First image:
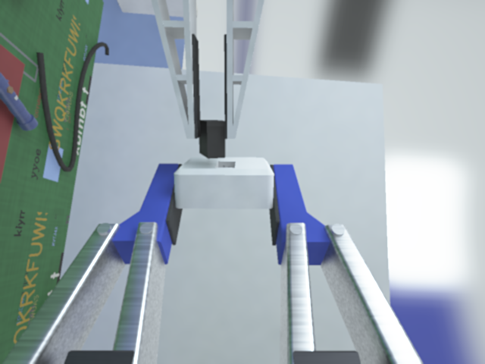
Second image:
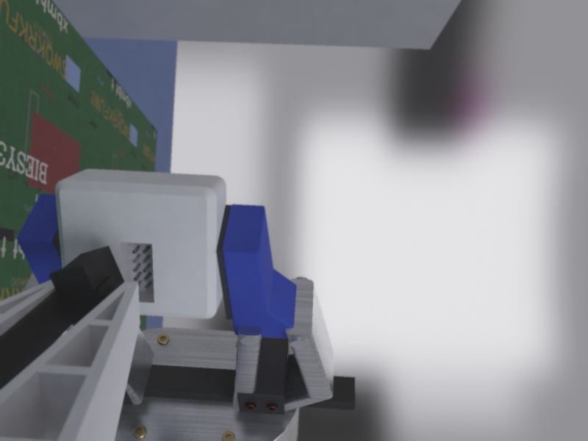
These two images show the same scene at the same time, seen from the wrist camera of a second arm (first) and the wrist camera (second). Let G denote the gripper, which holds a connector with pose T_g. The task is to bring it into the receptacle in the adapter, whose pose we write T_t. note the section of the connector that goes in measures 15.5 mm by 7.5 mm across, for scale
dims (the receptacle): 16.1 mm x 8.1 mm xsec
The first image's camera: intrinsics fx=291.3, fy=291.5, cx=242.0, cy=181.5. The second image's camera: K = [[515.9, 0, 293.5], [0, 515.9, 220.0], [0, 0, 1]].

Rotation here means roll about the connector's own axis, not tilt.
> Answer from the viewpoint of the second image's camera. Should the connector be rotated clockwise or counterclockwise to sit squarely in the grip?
clockwise

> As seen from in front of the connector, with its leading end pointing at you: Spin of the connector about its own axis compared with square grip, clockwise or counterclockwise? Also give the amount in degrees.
clockwise, 20°
